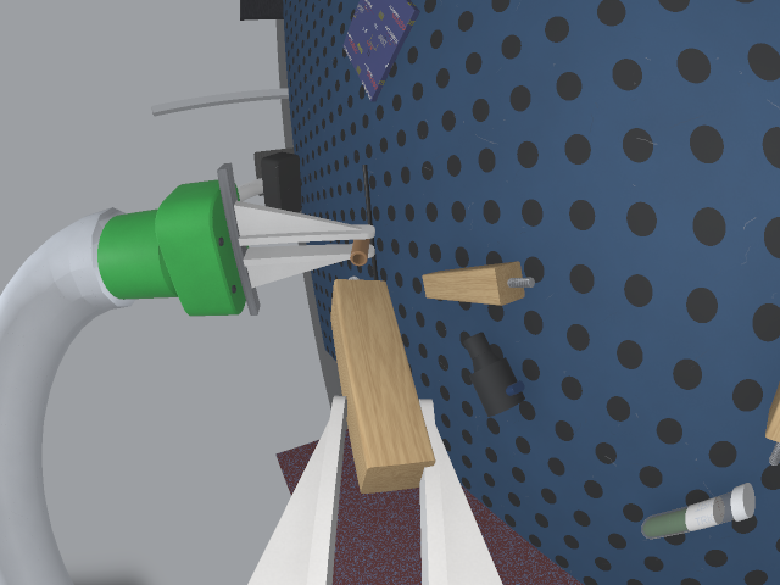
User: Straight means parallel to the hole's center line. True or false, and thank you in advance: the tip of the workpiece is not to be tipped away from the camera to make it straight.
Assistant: True
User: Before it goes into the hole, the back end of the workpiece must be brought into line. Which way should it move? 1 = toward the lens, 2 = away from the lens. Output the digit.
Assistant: 2
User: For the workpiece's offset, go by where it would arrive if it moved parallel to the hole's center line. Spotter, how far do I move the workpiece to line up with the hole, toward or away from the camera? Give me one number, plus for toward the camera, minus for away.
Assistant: -4.7 mm
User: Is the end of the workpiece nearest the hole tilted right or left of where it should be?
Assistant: left
